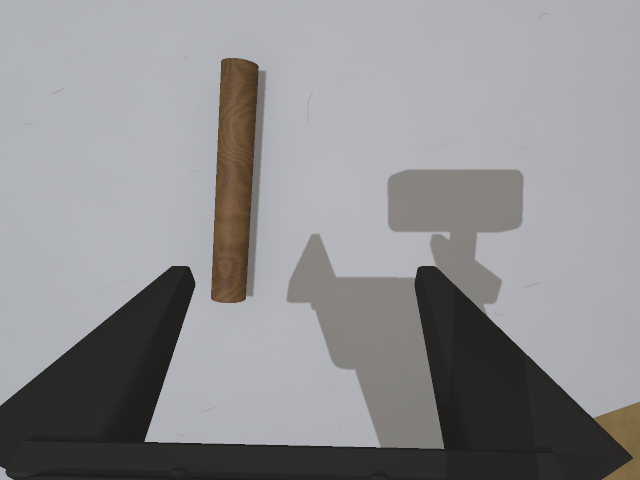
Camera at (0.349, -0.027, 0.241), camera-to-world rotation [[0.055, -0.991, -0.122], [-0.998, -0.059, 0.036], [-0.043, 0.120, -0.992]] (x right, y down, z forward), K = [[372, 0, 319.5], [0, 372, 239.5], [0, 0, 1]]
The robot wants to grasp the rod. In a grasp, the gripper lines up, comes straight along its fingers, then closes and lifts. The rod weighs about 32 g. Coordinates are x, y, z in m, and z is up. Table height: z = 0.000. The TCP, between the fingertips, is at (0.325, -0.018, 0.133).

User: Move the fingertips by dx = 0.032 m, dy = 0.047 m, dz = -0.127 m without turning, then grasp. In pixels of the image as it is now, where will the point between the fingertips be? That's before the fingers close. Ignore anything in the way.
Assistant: (249, 177)

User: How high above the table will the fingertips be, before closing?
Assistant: 0.006 m

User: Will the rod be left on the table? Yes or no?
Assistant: No
